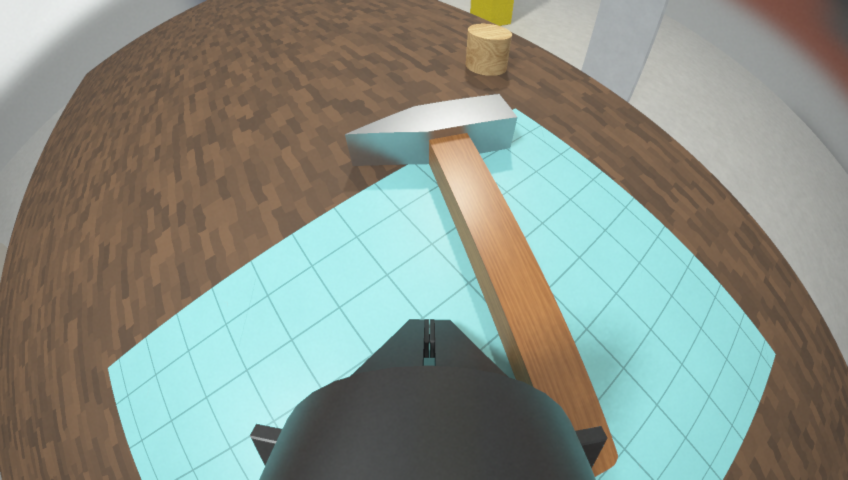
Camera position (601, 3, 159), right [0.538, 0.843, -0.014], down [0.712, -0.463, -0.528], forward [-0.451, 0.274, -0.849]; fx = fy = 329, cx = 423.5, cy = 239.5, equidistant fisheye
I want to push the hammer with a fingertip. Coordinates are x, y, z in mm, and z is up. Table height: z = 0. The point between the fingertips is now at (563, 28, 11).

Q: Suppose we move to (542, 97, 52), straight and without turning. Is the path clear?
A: Yes
